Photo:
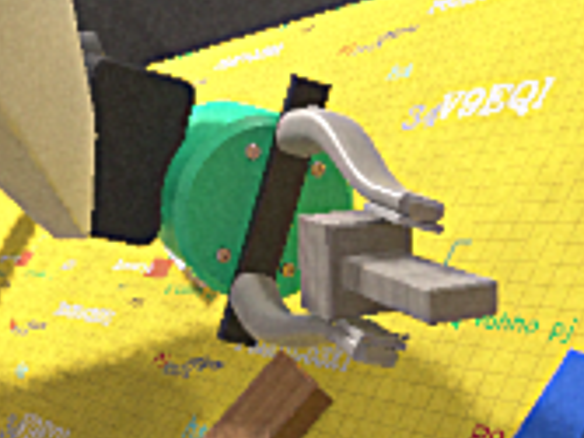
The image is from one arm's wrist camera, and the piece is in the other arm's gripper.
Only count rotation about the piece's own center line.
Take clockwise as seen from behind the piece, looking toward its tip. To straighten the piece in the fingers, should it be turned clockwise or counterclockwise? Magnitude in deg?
counterclockwise, 18 degrees
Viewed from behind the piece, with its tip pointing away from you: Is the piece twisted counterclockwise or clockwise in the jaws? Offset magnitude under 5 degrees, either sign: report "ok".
clockwise
